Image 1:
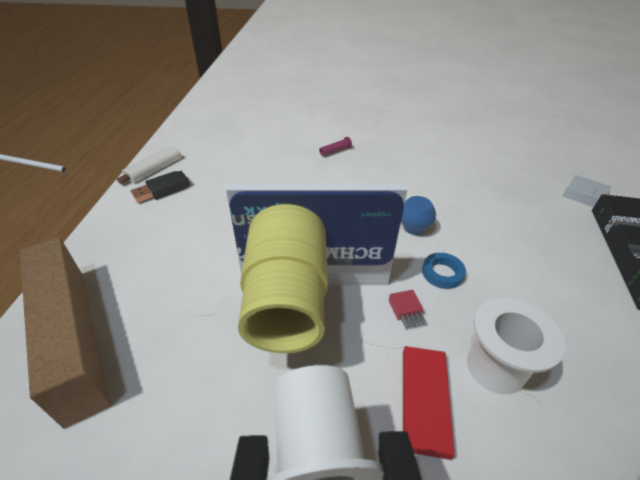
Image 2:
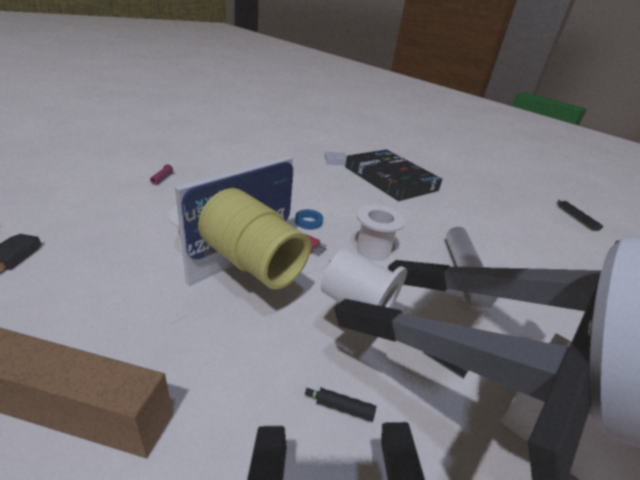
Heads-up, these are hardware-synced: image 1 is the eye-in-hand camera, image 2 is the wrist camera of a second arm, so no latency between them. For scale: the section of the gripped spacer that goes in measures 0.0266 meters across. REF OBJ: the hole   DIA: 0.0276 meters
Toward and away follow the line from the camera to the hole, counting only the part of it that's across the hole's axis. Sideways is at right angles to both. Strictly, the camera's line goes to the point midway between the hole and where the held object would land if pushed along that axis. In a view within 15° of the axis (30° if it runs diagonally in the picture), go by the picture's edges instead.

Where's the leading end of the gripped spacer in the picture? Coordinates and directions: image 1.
(311, 383)
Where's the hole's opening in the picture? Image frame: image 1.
(281, 330)
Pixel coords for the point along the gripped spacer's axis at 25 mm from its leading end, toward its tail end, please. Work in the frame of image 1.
(321, 462)
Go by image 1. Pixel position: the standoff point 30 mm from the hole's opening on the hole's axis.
(276, 406)
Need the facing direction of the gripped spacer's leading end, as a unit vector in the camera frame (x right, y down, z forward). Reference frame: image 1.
[-0.12, -0.72, 0.68]
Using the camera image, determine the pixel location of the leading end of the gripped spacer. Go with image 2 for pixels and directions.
(335, 270)
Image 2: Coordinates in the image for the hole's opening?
(288, 261)
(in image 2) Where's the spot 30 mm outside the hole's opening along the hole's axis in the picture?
(330, 290)
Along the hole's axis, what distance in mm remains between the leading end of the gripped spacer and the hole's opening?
23.1 mm
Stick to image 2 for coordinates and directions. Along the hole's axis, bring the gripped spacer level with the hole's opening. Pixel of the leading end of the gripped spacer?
(304, 249)
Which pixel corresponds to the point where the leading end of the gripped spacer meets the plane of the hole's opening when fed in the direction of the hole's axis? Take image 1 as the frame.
(311, 327)
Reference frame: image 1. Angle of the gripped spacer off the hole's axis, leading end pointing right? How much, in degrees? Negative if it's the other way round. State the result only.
-8
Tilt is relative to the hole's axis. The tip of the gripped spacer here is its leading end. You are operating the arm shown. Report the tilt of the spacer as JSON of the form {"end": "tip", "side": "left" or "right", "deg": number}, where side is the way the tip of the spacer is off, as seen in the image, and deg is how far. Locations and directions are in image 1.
{"end": "tip", "side": "left", "deg": 8}
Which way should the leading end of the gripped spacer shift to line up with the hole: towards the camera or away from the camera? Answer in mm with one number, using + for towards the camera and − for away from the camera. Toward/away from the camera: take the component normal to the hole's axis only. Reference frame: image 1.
-2.9
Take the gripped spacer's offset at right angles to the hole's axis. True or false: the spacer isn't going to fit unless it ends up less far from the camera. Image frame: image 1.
False
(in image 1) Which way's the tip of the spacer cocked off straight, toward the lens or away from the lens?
Toward
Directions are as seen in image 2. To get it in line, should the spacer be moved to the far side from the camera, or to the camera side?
To the camera side, 6.6 mm.
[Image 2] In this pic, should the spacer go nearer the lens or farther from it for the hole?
Nearer
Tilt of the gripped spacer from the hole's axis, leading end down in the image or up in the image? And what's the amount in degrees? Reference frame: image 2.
Down, 3 deg
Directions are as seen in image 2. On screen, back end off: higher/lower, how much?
Higher, 3°
